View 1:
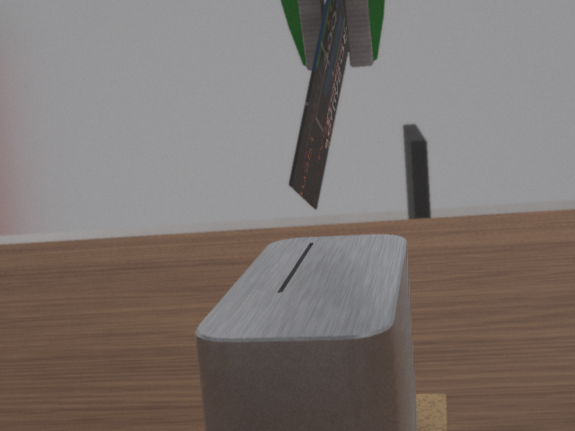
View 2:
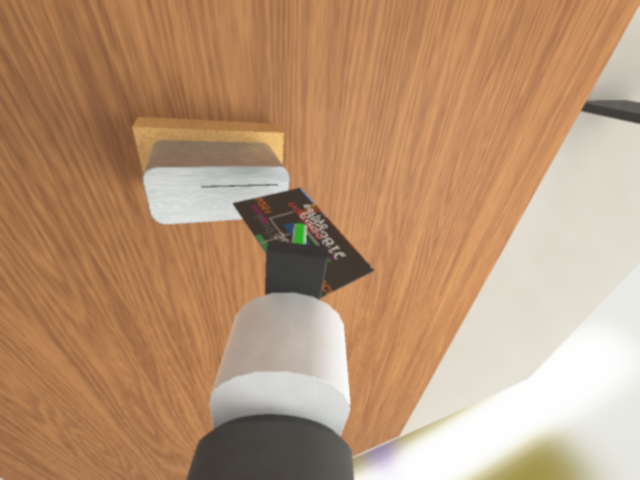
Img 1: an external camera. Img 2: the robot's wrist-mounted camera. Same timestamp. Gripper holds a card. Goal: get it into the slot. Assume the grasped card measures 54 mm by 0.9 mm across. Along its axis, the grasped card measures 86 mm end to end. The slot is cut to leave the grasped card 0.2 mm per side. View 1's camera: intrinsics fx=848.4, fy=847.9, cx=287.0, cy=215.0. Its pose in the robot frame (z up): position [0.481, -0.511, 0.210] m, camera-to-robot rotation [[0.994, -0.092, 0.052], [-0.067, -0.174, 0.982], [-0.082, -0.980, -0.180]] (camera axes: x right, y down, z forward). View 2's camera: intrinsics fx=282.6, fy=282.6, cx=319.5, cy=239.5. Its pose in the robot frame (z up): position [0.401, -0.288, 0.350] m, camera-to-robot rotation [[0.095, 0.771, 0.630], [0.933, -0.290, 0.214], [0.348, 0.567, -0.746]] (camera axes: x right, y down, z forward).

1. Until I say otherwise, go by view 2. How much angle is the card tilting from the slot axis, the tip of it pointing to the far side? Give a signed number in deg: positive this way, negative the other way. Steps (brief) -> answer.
Tip at (268, 194)
50 mm back along its center line: (307, 243)
If it were straight, that would be at (287, 233)
The difference has a component of 20.3 px to the far side
At about 1.3 px/mm, that's 20.3 / 1.3 = 15.6 mm
Its back end leans asin(15.6 / 50) = 18° that way, so its tip points to the near side
So: -18

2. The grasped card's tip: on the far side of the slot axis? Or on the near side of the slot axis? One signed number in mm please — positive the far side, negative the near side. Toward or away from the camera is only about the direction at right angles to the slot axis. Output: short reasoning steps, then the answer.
View 2: tip at (268, 194), slot at (241, 185)
View 1: tip at (304, 198), slot at (297, 264)
Let g be the gap along the axis, d the offset away from view 2's camera, and s the offset to the right in view 2
s ≈ 15.5 mm
In view 2 it looks 11.0 mm out along the axis: 0.43 g + 0.9 d - 0.07 s = 11.0
In view 1 it looks 18.9 mm out along the axis: 0.97 g + 0.04 d + 0.23 s = 18.9
Solving: g = 15.6 mm, d = 6.0 mm
So: 6.0

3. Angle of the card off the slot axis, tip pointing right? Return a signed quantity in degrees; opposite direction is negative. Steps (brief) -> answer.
Tip at (268, 194)
50 mm back along its center line: (307, 243)
If it were straight, that would be at (287, 233)
The difference has a component of 16.7 px right
At about 1.67 px/mm, that's 16.7 / 1.67 = 10.0 mm
Its back end leans asin(10.0 / 50) = 12° that way, so its tip points left
So: -12
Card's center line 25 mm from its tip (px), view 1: (320, 115)
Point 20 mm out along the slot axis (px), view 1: (291, 192)
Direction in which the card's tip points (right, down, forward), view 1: [-0.20, 0.98, -0.08]
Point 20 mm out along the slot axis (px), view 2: (245, 198)
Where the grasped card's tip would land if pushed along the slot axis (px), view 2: (264, 185)
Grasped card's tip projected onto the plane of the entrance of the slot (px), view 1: (308, 250)
